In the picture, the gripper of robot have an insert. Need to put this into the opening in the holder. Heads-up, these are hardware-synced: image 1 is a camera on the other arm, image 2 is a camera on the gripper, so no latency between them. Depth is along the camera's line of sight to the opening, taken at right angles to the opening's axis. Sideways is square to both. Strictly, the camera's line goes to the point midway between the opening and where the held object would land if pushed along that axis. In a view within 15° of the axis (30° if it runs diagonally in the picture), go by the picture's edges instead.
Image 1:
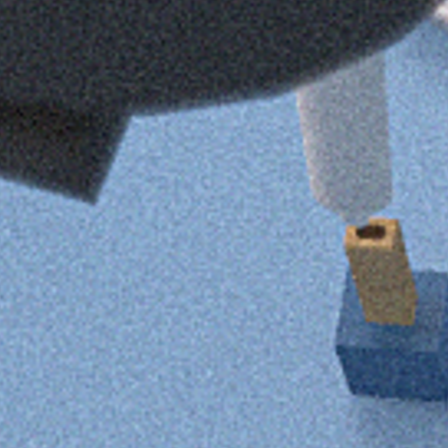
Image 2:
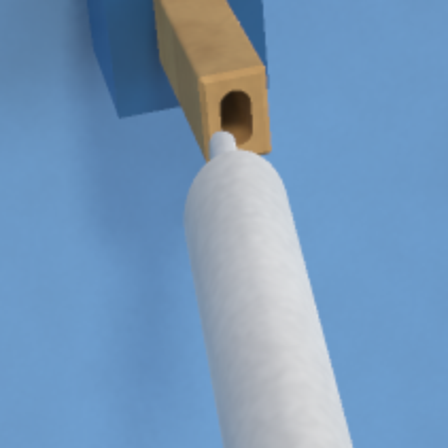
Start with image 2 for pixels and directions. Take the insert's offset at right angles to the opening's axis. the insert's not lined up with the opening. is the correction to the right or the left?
to the right

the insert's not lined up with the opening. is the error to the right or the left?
to the left

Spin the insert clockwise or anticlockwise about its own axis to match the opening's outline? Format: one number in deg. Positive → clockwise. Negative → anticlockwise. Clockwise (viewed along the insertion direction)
-2

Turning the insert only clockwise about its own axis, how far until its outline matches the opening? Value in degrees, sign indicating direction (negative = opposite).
-2

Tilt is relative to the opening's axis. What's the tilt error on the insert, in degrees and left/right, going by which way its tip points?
7° right

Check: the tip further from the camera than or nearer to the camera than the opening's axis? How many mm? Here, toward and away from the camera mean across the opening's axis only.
nearer, 1 mm

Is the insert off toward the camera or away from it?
toward

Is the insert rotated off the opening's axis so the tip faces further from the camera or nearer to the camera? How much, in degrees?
nearer, 5°

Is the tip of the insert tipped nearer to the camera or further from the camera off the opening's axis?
nearer

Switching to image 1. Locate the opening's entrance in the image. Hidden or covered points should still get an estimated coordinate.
(371, 231)

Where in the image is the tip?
(355, 221)

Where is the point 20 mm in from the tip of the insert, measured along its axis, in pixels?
(347, 147)

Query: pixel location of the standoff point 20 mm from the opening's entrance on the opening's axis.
(347, 147)

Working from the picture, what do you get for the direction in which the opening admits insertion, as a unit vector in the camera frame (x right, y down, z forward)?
[0.07, 0.47, 0.88]

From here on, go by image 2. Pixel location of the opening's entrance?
(236, 118)

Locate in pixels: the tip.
(221, 149)

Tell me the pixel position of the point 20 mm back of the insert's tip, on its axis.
(258, 319)

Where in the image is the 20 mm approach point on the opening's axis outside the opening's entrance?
(298, 239)

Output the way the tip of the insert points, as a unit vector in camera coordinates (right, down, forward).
[-0.02, -0.69, 0.72]

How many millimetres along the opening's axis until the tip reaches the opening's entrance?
6 mm

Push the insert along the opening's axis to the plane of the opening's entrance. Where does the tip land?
(204, 114)

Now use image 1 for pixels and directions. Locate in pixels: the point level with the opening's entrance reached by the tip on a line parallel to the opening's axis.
(362, 246)
